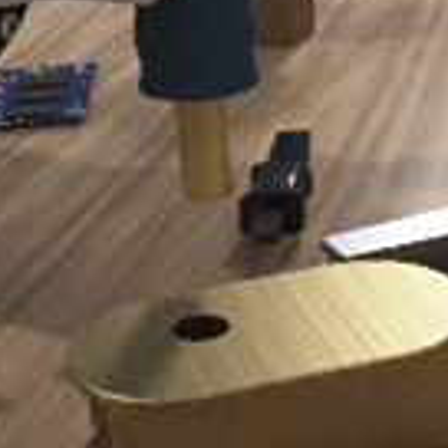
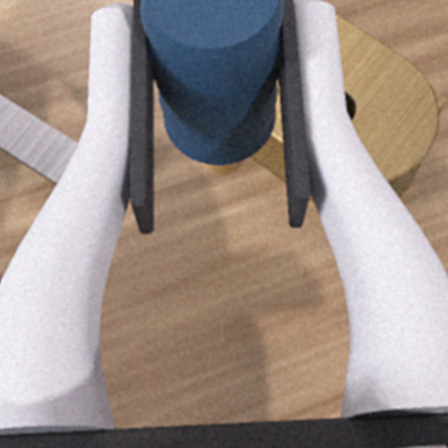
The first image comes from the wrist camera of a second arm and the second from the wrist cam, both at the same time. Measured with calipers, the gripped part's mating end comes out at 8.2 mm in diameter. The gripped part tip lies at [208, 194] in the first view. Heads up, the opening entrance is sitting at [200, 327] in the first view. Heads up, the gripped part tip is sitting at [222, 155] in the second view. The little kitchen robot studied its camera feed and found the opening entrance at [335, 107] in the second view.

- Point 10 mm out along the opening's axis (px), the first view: [194, 265]
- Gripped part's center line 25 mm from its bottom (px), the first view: [195, 38]
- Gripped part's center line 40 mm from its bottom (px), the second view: [215, 46]
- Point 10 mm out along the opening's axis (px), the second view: [341, 84]
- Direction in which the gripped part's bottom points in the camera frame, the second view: [0.00, 0.44, 0.90]
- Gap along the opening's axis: 0.010 m
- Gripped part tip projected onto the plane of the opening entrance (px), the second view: [223, 174]
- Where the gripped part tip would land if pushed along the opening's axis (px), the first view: [213, 250]
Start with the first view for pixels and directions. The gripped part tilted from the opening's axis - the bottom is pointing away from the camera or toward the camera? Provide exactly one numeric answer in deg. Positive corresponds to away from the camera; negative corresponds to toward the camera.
-1
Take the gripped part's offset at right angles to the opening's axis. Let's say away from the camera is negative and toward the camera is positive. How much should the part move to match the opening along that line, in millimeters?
+27 mm
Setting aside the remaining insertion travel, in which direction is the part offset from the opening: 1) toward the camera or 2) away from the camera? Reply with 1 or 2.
2
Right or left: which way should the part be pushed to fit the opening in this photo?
It should be pushed to the left.
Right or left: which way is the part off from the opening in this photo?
It's off to the right.
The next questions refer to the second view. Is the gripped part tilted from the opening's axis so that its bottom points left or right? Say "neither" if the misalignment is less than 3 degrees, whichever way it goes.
neither
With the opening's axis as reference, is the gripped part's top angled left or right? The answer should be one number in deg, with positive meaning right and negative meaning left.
-1
